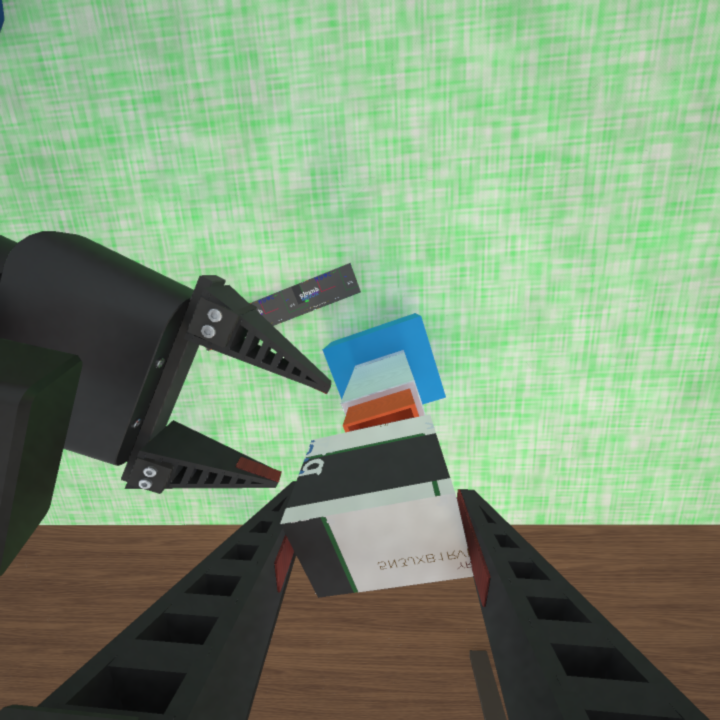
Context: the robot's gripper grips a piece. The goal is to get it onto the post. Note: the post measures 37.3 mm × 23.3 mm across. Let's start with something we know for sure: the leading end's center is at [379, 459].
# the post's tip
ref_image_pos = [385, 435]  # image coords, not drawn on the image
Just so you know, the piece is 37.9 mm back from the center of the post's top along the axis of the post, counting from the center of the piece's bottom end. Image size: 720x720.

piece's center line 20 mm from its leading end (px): [379, 506]
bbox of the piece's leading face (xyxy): [311, 413, 445, 498]
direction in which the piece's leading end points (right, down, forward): [0.04, -0.35, 0.94]
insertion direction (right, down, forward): [0.06, -0.22, 0.97]
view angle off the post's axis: 28 deg
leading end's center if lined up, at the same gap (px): [386, 485]
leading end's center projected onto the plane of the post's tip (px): [380, 415]

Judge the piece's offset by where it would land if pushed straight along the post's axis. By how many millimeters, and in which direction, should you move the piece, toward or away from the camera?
10.7 mm away from the camera

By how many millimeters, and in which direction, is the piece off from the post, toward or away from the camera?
10.7 mm toward the camera

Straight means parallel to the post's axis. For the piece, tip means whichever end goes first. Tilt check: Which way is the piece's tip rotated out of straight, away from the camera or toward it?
The tip is rotated 7° toward the camera.

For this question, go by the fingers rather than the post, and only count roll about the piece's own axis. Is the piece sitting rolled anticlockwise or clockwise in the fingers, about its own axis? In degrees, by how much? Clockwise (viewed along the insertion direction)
16 deg anticlockwise

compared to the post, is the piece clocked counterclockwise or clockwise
clockwise

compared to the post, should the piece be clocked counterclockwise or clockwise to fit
counterclockwise

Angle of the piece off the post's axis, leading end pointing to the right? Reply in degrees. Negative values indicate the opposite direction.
-1

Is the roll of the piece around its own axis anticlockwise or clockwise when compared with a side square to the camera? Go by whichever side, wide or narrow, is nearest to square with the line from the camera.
anticlockwise
